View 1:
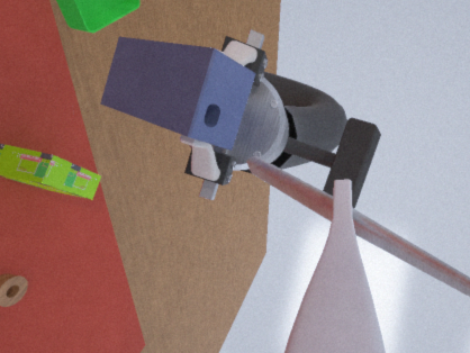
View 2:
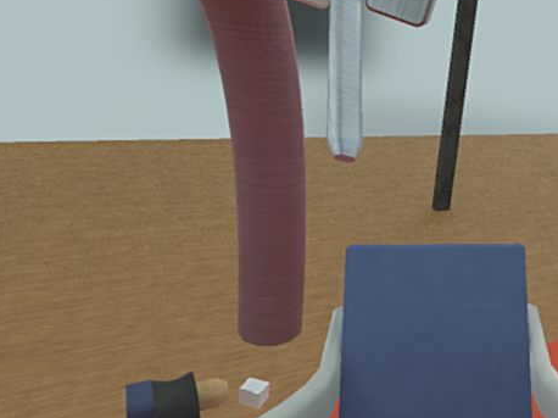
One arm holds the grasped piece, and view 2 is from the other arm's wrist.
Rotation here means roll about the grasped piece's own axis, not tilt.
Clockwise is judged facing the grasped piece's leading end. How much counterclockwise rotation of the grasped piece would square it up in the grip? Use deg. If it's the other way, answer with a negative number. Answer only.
1
